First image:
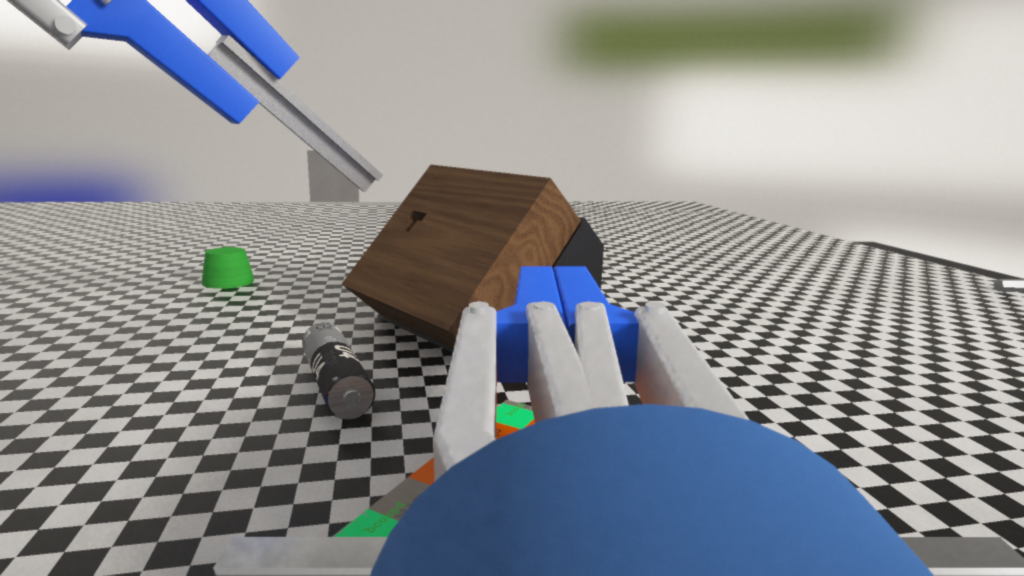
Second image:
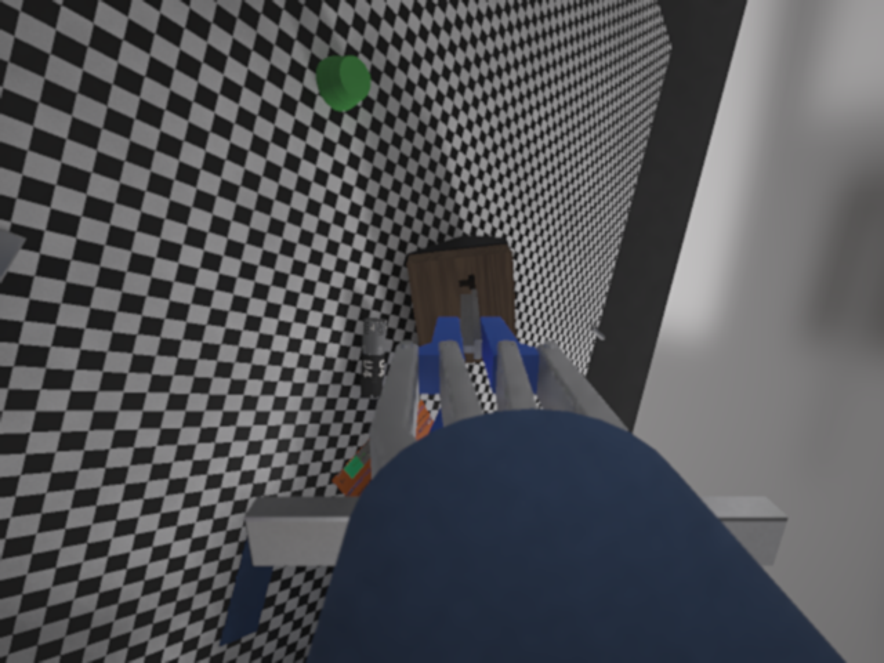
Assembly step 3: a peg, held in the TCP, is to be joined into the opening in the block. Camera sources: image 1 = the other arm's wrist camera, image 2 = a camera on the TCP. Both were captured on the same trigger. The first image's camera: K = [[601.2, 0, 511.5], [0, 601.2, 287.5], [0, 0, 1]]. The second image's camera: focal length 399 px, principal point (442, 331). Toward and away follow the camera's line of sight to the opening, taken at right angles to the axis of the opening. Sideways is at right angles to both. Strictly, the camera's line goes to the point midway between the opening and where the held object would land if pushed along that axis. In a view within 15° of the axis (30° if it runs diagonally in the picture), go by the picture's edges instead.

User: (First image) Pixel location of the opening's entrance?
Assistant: (412, 221)
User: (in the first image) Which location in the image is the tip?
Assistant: (370, 182)
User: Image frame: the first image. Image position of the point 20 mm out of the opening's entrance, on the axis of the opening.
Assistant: (381, 189)
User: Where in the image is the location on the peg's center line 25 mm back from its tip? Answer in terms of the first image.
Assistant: (321, 138)
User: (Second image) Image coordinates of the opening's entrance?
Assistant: (467, 282)
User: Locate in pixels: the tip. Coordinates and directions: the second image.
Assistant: (468, 296)
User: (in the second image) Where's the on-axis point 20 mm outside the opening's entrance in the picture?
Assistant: (469, 292)
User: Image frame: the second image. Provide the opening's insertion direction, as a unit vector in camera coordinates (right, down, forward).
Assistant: [-0.01, -0.40, 0.92]
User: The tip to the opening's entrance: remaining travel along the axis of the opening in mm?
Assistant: 25.6 mm
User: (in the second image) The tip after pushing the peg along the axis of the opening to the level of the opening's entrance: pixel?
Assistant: (465, 284)
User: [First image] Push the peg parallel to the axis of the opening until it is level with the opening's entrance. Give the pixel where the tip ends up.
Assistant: (412, 223)
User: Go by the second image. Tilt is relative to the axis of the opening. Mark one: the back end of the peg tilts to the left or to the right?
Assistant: left
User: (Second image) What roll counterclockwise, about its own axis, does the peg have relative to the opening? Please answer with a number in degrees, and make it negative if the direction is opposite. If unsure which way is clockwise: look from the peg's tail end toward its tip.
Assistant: -6.5
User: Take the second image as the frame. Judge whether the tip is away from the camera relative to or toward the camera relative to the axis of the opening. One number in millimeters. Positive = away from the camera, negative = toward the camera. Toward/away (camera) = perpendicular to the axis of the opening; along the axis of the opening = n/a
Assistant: 0.5
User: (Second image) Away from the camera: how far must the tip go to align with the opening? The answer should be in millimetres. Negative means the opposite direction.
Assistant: -0.5
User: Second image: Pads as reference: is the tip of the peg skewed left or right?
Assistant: right
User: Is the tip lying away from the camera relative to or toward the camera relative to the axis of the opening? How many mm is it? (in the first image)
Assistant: toward, 0.9 mm
